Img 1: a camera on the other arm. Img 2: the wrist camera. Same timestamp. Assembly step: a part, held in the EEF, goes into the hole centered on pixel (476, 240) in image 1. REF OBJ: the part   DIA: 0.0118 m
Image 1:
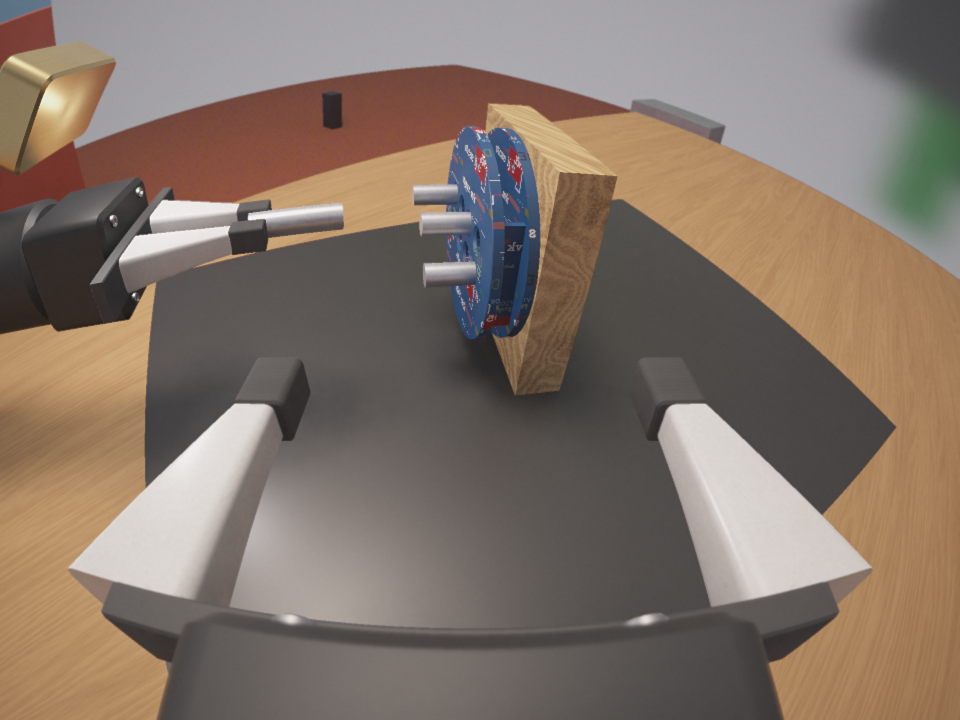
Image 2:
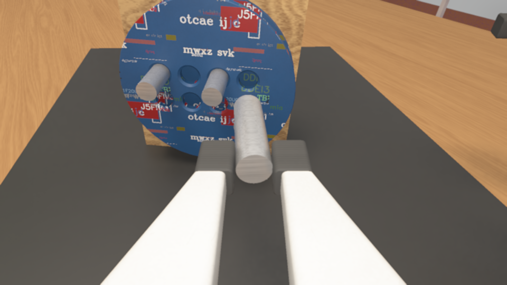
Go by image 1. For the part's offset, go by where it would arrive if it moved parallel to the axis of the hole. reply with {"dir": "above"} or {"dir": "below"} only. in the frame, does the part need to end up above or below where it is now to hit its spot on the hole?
{"dir": "below"}
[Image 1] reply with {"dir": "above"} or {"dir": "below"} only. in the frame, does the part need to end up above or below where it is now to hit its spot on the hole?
{"dir": "below"}
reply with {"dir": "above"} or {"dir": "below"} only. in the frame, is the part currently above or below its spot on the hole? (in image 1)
{"dir": "above"}
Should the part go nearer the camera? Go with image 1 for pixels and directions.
No
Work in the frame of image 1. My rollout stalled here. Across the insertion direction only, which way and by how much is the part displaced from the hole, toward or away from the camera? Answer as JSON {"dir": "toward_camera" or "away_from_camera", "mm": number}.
{"dir": "toward_camera", "mm": 11.5}
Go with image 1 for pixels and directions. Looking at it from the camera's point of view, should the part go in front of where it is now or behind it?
behind
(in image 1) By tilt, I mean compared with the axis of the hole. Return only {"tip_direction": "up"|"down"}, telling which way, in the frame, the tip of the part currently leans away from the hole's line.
{"tip_direction": "up"}
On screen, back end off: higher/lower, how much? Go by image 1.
Lower, 2°
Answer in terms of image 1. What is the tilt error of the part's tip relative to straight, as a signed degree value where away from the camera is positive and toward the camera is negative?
+7°
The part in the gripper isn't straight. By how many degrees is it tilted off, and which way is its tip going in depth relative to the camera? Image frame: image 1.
7°, tip away from the camera
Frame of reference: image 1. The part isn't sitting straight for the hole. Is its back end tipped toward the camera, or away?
Toward
